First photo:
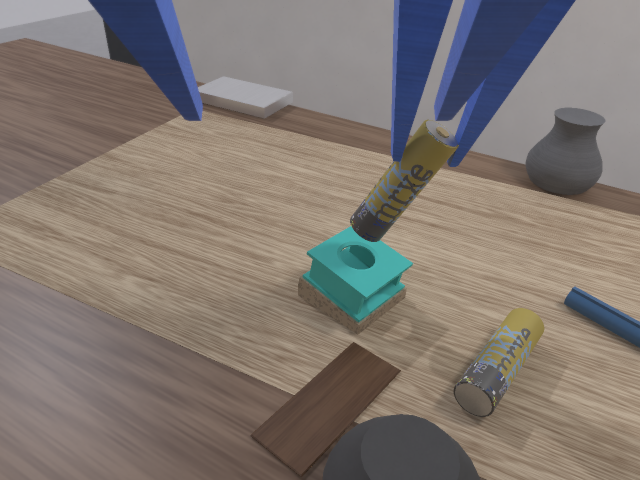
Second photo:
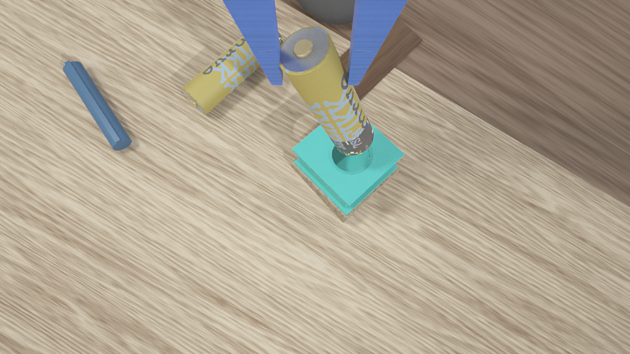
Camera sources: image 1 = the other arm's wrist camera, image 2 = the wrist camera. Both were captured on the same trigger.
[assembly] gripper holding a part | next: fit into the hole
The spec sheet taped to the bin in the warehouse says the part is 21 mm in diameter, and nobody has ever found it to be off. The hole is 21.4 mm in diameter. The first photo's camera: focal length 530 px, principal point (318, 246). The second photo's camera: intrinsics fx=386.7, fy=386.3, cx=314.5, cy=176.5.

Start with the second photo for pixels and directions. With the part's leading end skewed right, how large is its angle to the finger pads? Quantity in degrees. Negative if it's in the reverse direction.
20
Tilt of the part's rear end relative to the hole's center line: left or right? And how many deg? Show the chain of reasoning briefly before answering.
Leading end at (354, 137)
50 mm back along its center line: (322, 81)
If it were straight, that would be at (365, 81)
The difference has a component of 42.9 px left
At about 2.51 px/mm, that's 42.9 / 2.51 = 17.1 mm
Its rear end leans asin(17.1 / 50) = 20° that way, so its leading end points right
Answer: 20 degrees left
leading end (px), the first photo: (365, 228)
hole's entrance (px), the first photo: (358, 255)
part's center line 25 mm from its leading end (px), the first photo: (390, 197)
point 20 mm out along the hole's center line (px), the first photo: (365, 229)
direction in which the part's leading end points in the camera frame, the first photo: [-0.48, 0.64, 0.60]
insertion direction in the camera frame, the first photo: [-0.15, 0.74, 0.66]
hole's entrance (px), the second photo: (350, 153)
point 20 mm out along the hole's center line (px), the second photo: (353, 138)
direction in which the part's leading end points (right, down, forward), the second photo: [0.35, 0.36, 0.87]
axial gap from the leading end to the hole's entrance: 21.1 mm
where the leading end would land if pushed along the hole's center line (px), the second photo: (350, 153)
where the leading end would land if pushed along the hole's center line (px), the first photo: (358, 255)
